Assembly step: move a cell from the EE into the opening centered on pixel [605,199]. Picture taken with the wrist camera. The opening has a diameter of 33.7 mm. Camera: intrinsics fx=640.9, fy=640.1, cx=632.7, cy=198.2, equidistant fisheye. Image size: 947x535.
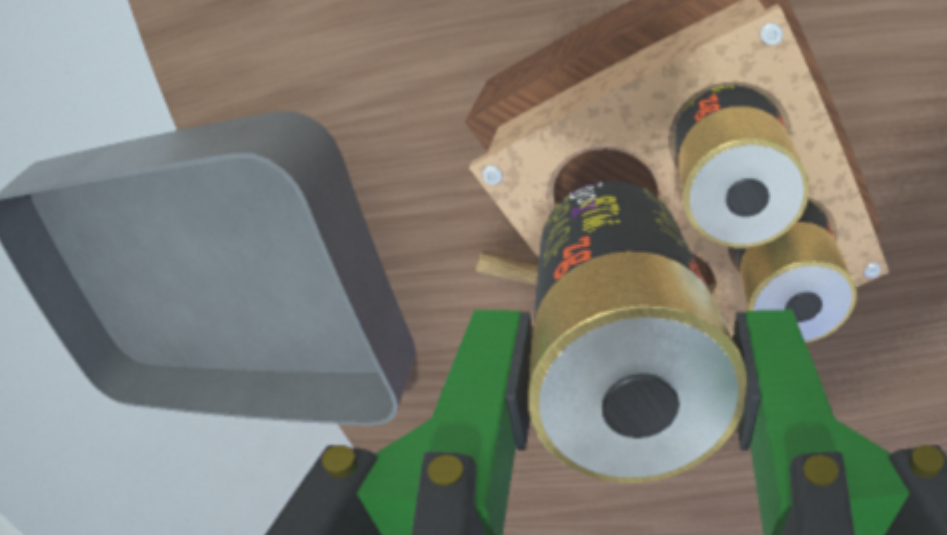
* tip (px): (610, 248)
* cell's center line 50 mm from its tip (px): (632, 365)
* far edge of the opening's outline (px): (603, 242)
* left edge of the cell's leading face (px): (540, 246)
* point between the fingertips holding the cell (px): (633, 340)
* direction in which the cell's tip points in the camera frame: [-0.10, -0.31, 0.95]
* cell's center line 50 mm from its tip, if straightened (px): (603, 419)
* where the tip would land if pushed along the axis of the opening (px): (615, 148)
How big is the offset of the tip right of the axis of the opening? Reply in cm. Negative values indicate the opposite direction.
0.22
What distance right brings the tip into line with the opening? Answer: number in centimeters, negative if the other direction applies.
-0.22
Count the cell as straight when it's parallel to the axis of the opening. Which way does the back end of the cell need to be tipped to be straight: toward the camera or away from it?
The back end needs to be tipped away from the camera.
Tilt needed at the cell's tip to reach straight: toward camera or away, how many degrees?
Toward, 15°
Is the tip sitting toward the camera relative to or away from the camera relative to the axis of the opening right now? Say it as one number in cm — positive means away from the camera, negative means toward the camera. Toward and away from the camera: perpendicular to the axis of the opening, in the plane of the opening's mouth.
-1.81
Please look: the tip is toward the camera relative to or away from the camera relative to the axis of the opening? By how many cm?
toward, 1.81 cm
